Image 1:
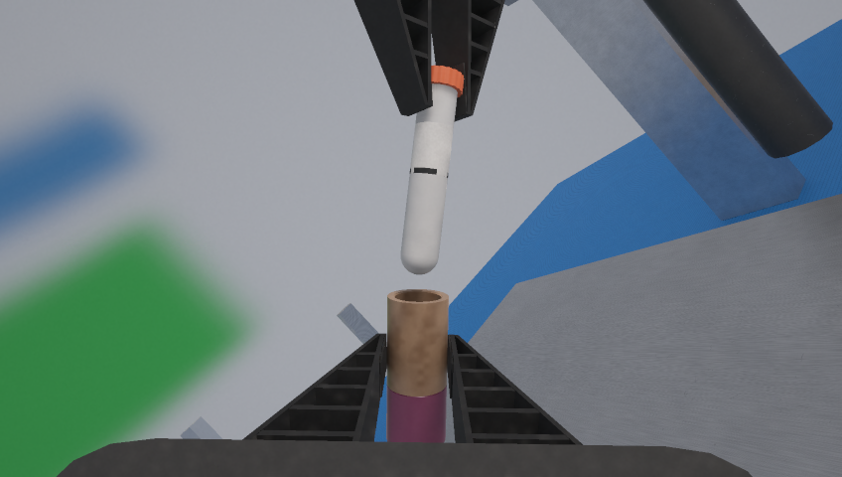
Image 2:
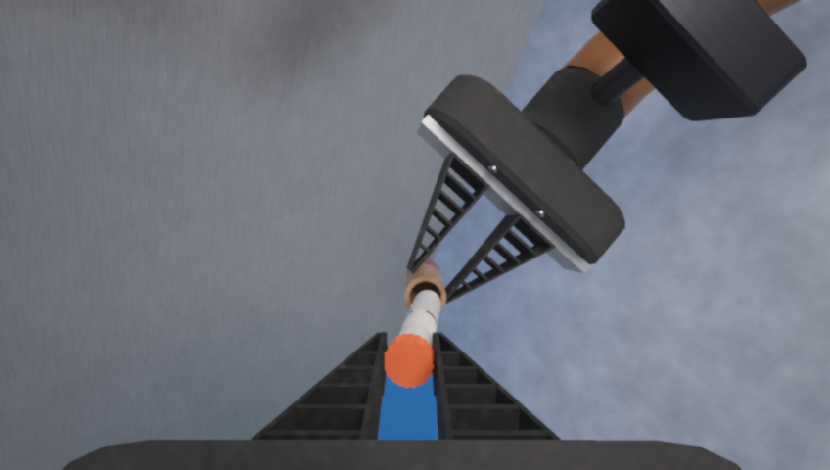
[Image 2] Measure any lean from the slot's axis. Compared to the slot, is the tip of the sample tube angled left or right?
Right.

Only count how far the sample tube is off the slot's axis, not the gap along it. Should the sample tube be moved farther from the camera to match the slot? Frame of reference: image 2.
Yes

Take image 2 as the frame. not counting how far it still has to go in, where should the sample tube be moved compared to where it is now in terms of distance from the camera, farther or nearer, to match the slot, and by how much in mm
farther, 1 mm

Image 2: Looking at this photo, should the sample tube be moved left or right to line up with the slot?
It should be moved left.

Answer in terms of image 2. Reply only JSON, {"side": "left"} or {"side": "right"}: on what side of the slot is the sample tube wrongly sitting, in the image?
{"side": "right"}

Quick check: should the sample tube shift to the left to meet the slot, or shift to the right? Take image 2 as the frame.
It should shift to the left.
